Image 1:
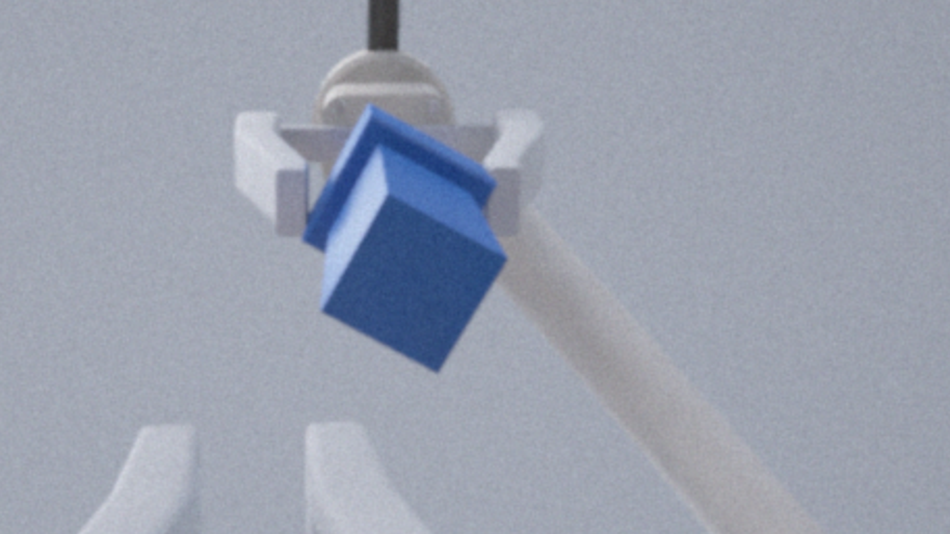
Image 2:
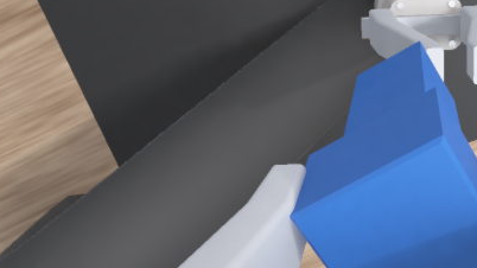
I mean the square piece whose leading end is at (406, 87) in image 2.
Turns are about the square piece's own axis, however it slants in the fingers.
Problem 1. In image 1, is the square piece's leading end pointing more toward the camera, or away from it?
toward
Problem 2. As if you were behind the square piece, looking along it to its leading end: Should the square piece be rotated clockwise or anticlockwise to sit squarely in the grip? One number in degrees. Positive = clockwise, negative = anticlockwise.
29
